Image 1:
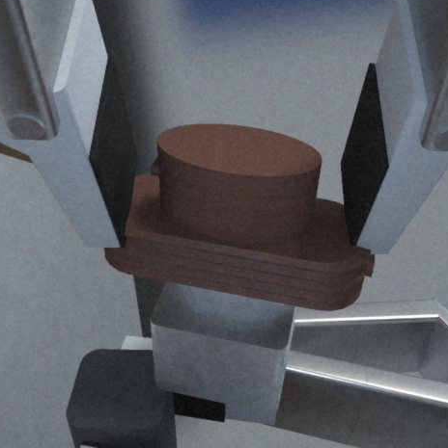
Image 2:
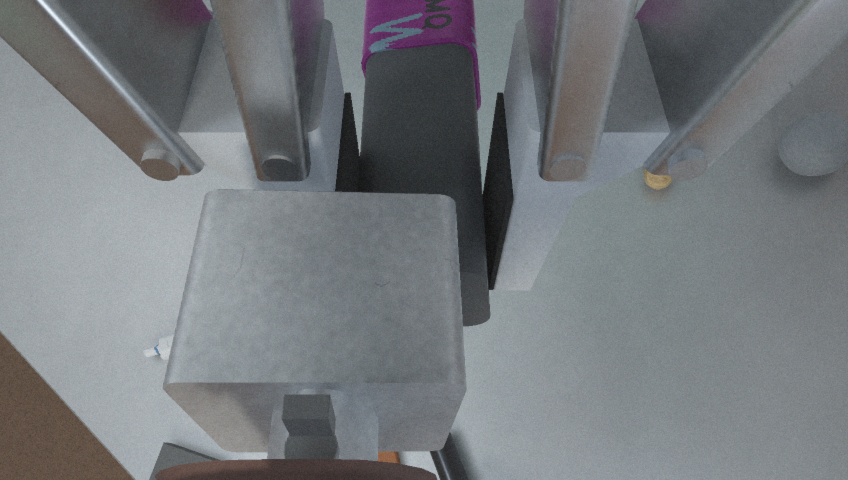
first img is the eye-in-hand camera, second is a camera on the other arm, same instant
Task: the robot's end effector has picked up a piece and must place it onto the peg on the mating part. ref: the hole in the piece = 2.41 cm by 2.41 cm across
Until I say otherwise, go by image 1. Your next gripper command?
Roll the piece 12° counterclockwise, as seen from its back end. Shift the piece 26.5 mm left and 3.9 mm towards the camera. Then slide it straight on.
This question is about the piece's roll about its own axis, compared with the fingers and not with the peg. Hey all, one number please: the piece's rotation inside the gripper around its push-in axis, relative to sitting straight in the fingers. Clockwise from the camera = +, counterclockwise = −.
12°
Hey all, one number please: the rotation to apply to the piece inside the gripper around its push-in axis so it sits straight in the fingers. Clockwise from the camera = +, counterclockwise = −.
-12°
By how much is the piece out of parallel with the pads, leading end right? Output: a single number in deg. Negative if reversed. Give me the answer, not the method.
-1
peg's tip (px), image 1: [120, 386]
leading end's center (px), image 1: [228, 351]
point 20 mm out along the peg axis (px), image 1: [111, 329]
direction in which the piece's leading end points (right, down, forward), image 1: [-0.05, 0.79, 0.62]
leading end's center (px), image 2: [338, 254]
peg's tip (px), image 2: [424, 304]
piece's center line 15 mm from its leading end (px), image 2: [331, 361]
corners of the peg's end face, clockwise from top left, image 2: [345, 279], [485, 270], [491, 325], [374, 331]
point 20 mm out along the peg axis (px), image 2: [424, 421]
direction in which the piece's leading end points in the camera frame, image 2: [-0.02, -0.85, 0.53]
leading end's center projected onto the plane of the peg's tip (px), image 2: [340, 231]
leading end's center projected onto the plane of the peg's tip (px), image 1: [228, 361]
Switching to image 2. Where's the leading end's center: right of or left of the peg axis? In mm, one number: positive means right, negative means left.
-13.2
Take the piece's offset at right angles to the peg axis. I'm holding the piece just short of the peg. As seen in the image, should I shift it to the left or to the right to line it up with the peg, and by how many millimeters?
To the right, 13.2 mm
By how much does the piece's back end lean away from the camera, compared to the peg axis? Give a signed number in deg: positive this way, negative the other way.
-1
